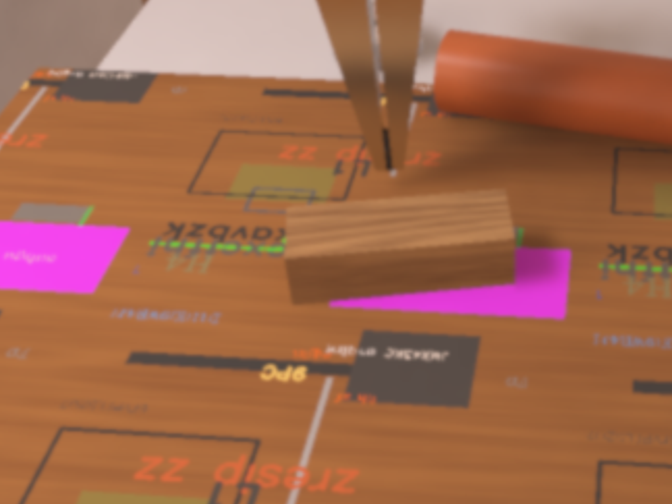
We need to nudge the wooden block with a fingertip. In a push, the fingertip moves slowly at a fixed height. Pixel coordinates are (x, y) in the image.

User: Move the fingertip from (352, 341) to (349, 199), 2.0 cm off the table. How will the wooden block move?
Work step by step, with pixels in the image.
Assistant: In the image, it goes mostly up.
The center of mass is at (401, 245). Projected to the push's height, it's at (399, 232).
The push's line passes left of the center of mass.
Pushing up, left of the center of mass, turns it clockwise.
Answer: It slides, and turns clockwise by about 45° (seen from above).
